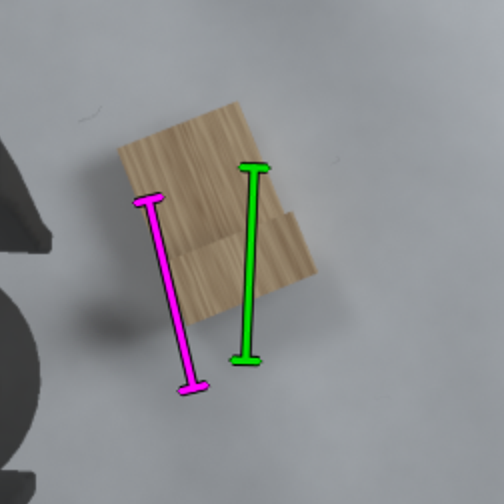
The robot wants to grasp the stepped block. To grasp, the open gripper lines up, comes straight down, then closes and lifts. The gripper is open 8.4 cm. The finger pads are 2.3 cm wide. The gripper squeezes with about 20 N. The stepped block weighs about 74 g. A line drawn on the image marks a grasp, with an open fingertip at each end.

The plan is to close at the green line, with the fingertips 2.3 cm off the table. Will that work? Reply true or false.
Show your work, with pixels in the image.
Open fingertips: (245, 360) and (254, 167)
Way in: clear.
The fingers overlap it by 1.7 cm from their tips.
Width at the pads: 3.1 cm
Once gripped, the pads press on it head-on.
Weight: about 74 g
Center of mass: (220, 231), 2.1 cm horizontally from the middle of where it's gripped
The pads can hold that.
Answer: true
